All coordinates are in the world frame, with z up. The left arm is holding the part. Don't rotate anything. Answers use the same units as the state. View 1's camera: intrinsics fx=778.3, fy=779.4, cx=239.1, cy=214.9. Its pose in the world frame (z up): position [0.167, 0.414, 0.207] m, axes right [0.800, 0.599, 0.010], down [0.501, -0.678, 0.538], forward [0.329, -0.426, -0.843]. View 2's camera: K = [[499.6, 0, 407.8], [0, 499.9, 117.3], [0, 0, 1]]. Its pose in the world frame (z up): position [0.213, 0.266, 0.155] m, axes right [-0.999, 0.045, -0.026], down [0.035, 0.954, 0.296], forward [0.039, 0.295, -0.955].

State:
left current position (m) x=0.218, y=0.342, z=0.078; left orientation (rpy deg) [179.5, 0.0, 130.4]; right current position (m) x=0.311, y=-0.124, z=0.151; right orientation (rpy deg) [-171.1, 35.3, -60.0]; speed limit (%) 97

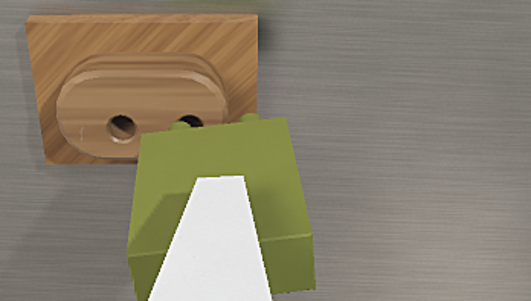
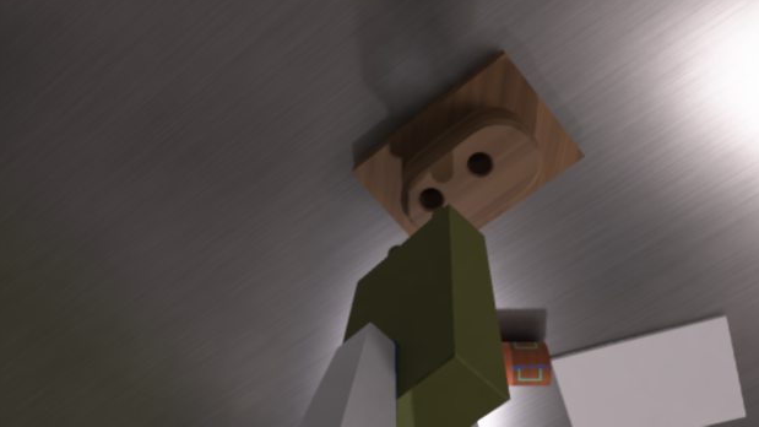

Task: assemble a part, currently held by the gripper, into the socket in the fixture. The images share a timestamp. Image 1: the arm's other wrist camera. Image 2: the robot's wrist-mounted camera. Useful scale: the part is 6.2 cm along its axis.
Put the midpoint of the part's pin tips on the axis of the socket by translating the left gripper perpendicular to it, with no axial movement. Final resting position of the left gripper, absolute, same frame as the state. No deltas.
x=0.208, y=0.329, z=0.078
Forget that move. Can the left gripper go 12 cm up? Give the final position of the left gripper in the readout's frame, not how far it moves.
x=0.218, y=0.342, z=0.198
